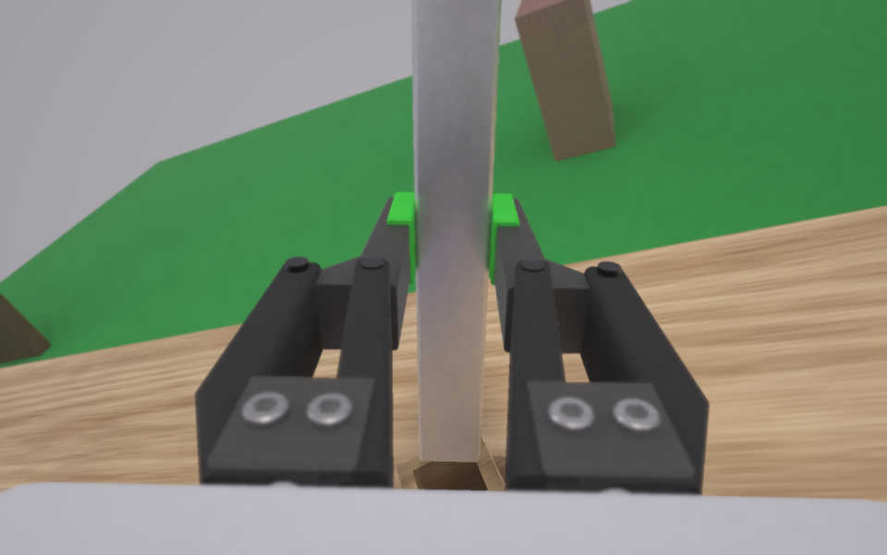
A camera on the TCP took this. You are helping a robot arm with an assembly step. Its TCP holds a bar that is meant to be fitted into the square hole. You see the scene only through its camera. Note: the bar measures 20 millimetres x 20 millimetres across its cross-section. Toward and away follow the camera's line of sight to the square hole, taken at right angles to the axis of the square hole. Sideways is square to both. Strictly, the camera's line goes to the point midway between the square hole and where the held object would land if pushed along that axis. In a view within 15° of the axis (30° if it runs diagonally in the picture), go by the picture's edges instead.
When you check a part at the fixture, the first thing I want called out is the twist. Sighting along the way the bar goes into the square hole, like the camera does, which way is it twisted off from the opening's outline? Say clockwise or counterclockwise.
clockwise
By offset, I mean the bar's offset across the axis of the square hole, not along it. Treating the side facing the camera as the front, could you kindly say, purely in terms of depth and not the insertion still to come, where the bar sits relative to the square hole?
Behind it
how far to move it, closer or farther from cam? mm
closer, 6 mm
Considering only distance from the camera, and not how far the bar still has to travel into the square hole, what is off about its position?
It is too far from the camera
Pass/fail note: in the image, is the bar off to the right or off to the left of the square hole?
Off to the right
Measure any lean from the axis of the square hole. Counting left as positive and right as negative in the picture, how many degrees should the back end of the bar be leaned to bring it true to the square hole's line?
22°
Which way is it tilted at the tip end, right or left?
left
